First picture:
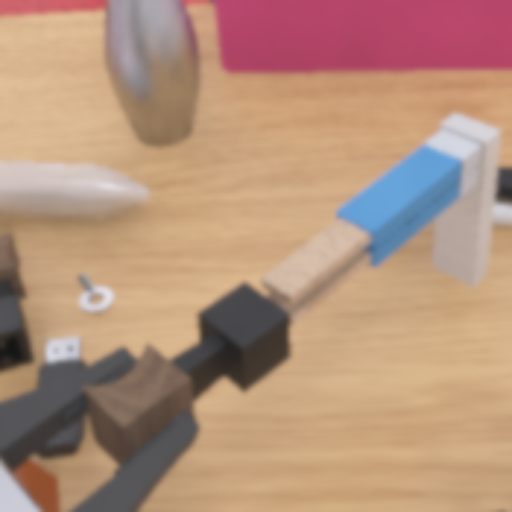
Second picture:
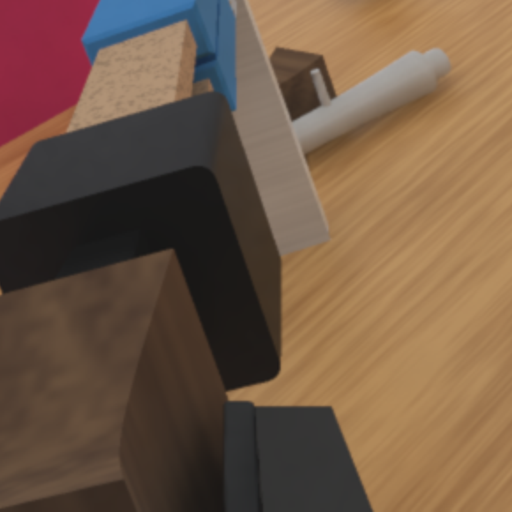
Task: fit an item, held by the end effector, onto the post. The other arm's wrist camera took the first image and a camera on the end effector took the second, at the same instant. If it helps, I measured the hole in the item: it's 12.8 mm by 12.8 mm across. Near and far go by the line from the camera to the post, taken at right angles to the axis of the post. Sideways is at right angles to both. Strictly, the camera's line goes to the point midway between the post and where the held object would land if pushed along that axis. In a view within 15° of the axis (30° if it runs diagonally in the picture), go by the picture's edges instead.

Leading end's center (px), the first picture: (267, 319)
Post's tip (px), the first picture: (276, 302)
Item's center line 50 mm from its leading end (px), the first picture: (127, 421)
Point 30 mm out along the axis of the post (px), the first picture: (201, 362)
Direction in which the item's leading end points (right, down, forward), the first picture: [0.73, -0.43, 0.53]
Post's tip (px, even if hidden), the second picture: (136, 188)
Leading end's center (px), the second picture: (157, 208)
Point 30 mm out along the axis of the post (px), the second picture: (103, 352)
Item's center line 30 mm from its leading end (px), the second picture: (108, 393)
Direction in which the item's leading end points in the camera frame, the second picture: [0.06, -0.31, 0.95]
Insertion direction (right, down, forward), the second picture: [0.02, -0.31, 0.95]
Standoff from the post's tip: 6.6 mm
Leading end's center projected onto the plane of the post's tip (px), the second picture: (161, 179)
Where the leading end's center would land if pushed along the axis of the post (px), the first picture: (283, 306)
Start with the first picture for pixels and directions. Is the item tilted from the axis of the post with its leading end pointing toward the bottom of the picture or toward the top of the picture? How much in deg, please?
Down, 3°
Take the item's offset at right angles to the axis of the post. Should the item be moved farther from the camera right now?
Yes
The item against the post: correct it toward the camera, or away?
away
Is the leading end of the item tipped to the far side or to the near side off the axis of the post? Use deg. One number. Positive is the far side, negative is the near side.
-1
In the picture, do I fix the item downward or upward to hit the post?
Fix it upward in the picture.
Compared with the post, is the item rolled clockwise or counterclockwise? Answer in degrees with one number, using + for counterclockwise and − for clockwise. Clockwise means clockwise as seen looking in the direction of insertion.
-2
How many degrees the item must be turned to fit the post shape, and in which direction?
2° counterclockwise
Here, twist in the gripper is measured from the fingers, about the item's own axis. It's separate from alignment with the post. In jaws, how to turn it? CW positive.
+18°
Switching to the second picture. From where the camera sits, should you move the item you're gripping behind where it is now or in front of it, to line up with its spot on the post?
Behind
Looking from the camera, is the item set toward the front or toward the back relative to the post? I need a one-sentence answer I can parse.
It is set toward the front.
